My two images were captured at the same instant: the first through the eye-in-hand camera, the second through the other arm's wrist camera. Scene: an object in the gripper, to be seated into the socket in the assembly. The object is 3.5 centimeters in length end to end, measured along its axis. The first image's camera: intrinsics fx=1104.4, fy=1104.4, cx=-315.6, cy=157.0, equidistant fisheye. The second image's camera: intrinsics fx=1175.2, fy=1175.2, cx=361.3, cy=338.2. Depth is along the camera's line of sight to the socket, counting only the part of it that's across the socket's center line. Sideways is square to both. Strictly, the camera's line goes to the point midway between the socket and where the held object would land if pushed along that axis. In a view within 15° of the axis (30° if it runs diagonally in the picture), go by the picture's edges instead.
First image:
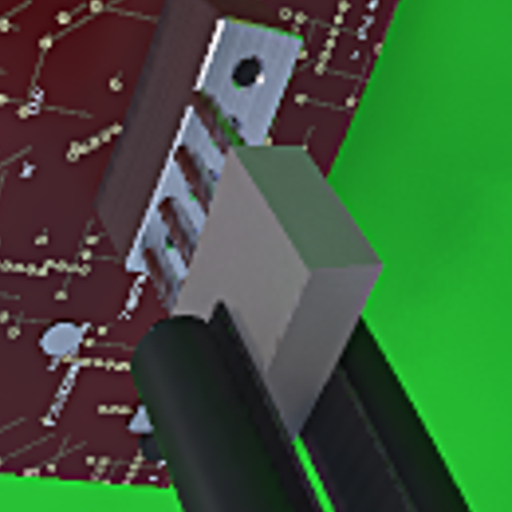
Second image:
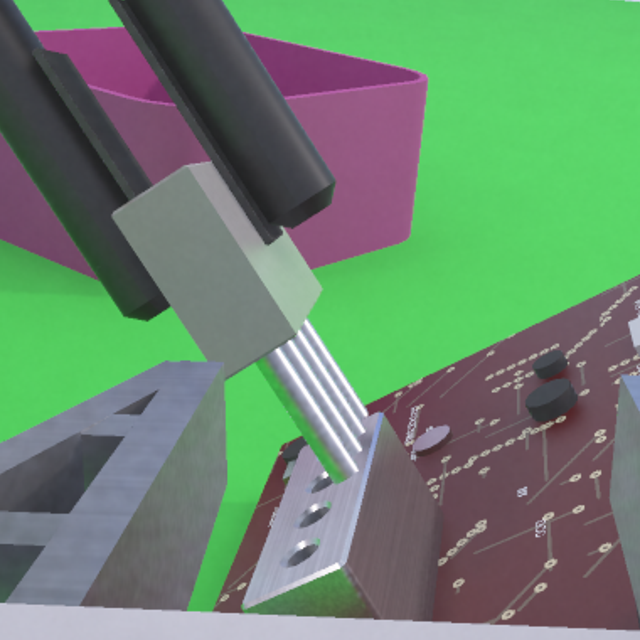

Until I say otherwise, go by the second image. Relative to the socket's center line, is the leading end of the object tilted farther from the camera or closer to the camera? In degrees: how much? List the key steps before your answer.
If it were straight, the object would be seen about 71° from end-on
It's seen about 79° from end-on
Its rear end leans 79 - 71 = 8° farther from the camera, so its leading end points closer to the camera
=> 8° closer

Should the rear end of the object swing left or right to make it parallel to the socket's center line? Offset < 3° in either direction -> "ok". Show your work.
Leading end at (353, 445)
30 mm back along its center line: (208, 222)
If it were straight, that would be at (214, 220)
The difference has a component of 5.8 px left
At about 9.16 px/mm, that's 5.8 / 9.16 = 0.6 mm
Its rear end leans asin(0.6 / 30) = 1° that way, so its leading end points right
=> ok

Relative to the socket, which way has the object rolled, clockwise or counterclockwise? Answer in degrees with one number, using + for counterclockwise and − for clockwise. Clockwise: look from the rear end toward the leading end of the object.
9

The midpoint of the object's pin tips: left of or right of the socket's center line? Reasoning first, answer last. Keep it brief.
Leading end at (353, 445), socket at (318, 497)
Gap along the axis ≈ 3.1 mm
Pushed straight in, it lands at (366, 466)
Its miss has a component of 56.9 px right
Scale that way ≈ 8.75 px/mm
Offset = 56.9 / 8.75 = 6.5 mm
=> right
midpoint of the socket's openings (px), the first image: (215, 159)
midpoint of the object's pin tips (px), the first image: (176, 180)
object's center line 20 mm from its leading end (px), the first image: (237, 290)
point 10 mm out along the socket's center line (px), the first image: (245, 199)
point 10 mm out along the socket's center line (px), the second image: (273, 426)
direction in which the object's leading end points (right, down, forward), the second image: [0.54, 0.84, 0.12]
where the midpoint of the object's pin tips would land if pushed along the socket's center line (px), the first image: (168, 168)

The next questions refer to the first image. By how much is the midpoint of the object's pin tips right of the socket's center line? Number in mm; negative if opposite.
-5.6

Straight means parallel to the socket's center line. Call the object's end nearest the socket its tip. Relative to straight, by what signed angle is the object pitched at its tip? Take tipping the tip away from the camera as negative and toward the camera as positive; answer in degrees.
+7°

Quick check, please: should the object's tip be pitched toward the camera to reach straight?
No
